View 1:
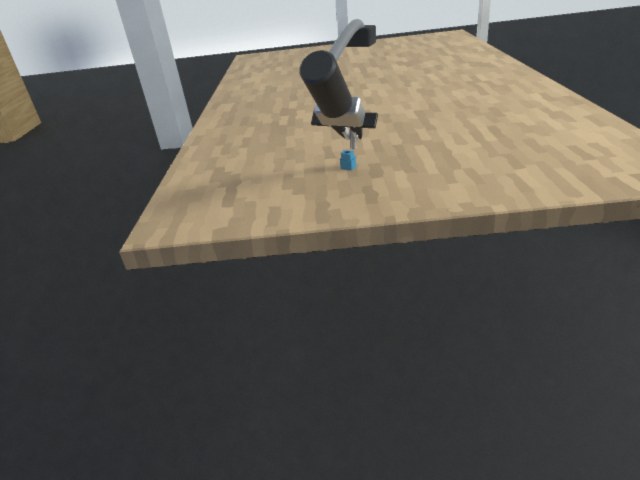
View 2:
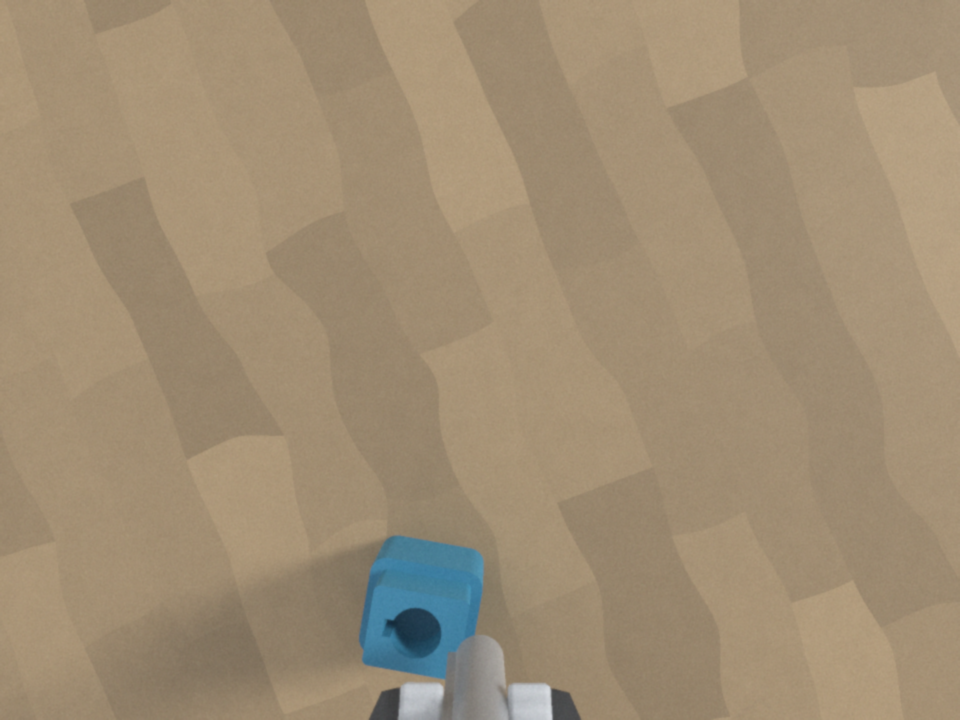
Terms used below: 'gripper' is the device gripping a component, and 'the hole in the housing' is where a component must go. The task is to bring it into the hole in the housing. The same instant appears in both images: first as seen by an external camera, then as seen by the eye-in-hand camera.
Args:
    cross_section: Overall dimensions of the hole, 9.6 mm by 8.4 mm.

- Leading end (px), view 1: [353, 148]
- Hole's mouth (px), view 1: [347, 152]
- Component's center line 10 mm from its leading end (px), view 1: [353, 141]
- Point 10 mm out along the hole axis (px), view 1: [346, 145]
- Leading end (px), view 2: [479, 658]
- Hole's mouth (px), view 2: [415, 633]
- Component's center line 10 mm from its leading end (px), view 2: [479, 684]
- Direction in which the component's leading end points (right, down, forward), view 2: [0.00, -0.03, 1.00]
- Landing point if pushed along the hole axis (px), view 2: [480, 641]
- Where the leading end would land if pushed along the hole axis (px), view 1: [354, 152]
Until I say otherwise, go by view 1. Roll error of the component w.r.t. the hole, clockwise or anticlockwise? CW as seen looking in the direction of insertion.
Anticlockwise
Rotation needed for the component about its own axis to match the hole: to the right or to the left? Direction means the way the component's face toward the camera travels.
Left
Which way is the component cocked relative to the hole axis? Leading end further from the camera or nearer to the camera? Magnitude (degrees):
1° nearer
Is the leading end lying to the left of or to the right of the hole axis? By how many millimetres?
9.5 mm right
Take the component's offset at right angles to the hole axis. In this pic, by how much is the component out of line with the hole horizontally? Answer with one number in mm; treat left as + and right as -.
-9.5 mm
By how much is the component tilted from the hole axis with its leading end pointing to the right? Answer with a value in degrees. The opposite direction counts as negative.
-1
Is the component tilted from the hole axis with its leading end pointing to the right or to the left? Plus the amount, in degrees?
1° left
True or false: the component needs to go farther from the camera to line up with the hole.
True
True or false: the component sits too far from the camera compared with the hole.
False
